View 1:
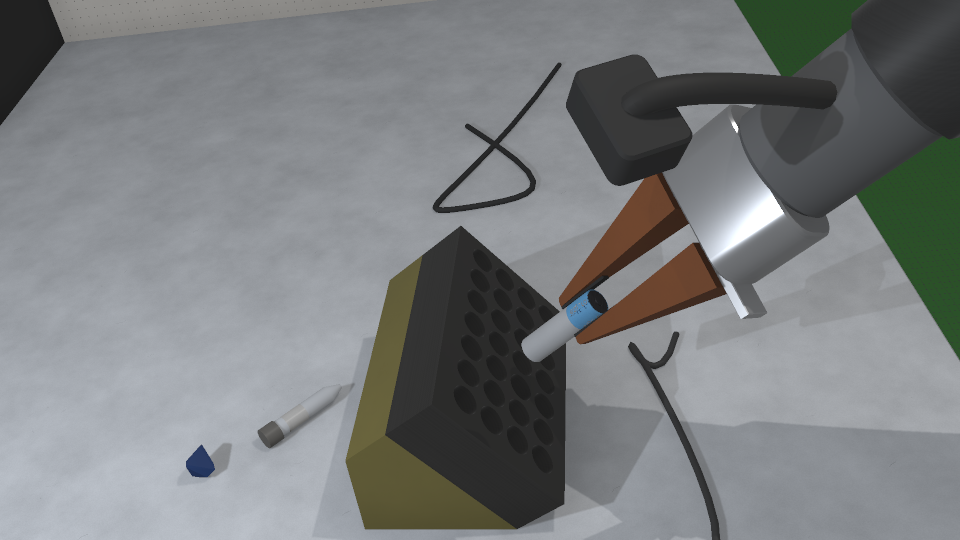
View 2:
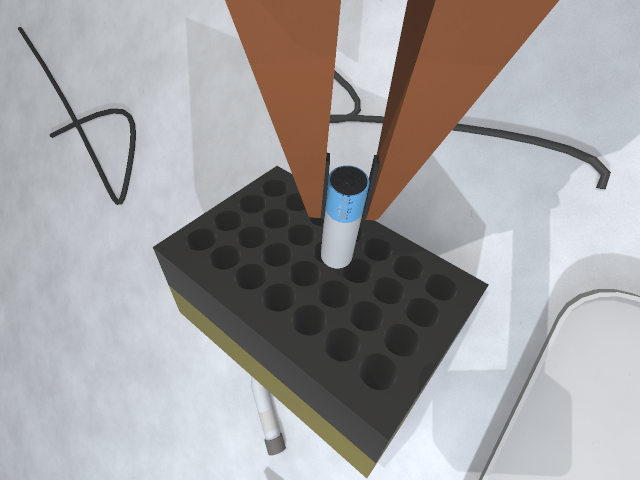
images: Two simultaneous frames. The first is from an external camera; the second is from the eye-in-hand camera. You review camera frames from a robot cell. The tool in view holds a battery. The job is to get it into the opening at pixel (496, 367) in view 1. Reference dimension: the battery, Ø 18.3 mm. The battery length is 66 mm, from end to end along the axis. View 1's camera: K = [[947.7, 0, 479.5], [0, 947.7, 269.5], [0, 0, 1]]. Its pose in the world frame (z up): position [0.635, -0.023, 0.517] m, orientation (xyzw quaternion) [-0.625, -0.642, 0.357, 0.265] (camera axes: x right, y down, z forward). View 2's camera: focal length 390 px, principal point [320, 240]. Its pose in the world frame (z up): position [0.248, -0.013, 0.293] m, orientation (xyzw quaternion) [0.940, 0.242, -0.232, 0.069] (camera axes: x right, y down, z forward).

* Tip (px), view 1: [531, 350]
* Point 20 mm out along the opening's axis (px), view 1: [518, 353]
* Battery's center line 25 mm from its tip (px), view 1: [556, 332]
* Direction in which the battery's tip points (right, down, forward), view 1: [-0.60, 0.52, 0.61]
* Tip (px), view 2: [336, 254]
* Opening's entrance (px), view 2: [334, 293]
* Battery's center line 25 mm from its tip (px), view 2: [340, 230]
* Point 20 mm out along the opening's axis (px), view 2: [336, 273]
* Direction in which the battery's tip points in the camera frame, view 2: [-0.05, 0.53, 0.84]
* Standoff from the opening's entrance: 2.5 cm
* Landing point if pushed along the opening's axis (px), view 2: [333, 280]
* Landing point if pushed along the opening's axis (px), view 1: [505, 367]
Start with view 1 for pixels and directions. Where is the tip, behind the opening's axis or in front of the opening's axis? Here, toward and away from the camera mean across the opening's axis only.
Behind
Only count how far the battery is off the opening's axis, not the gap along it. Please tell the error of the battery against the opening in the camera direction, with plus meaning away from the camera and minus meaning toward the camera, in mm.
+10 mm
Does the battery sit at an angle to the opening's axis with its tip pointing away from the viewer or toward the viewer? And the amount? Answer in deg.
10 deg away
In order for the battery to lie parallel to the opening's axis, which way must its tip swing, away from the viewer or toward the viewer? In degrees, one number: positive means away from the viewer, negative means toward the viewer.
-10
